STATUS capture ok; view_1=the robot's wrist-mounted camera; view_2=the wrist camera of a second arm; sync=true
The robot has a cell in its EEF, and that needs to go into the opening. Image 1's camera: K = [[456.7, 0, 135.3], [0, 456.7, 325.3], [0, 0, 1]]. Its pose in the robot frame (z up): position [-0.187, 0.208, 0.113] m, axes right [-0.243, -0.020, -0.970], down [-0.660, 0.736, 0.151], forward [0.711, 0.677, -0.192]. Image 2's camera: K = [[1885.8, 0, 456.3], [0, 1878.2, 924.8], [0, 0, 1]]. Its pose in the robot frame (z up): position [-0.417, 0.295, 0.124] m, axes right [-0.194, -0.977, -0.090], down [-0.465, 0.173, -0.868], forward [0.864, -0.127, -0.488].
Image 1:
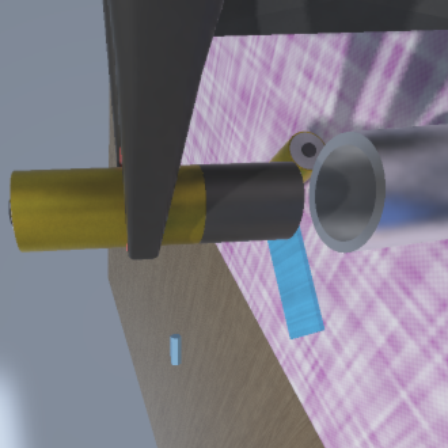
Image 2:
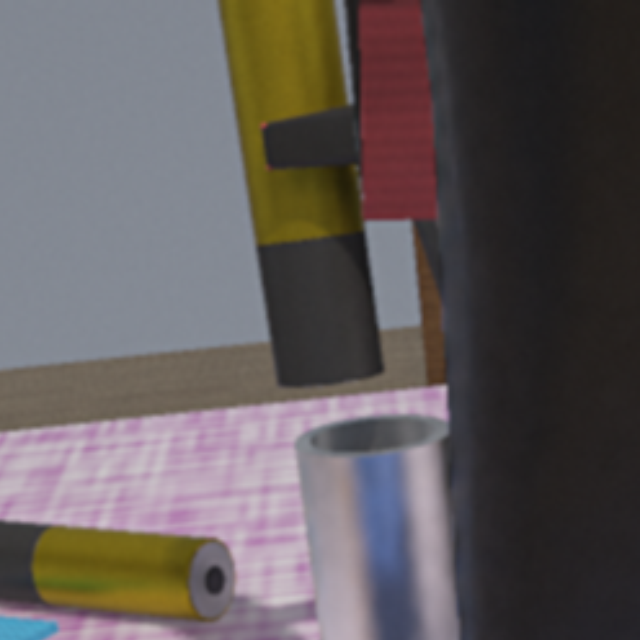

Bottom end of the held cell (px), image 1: x=288, y=201
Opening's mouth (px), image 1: x=342, y=194
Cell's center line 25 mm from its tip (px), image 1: x=187, y=205
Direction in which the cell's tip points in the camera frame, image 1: [0.99, -0.06, 0.09]
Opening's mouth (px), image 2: x=372, y=434
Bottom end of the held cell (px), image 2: x=331, y=380
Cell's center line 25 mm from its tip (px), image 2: x=308, y=223
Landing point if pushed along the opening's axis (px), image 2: x=336, y=427
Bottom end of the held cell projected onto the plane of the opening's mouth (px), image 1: x=317, y=198

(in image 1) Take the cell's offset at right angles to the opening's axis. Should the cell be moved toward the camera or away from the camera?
toward the camera

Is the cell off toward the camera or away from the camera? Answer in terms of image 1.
away from the camera

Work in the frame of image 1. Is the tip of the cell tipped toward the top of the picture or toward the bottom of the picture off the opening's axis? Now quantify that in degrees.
Down, 3.6°

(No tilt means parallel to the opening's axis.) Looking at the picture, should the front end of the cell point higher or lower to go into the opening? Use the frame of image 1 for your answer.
higher

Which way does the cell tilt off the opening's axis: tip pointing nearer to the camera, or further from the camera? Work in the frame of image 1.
Nearer

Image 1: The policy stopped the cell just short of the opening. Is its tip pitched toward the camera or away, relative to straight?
Its tip is pitched toward the camera.

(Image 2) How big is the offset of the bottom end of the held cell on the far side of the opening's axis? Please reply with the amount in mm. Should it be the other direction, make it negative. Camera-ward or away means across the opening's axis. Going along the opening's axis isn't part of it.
8

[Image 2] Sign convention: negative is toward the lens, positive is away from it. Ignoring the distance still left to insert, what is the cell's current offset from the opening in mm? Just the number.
8
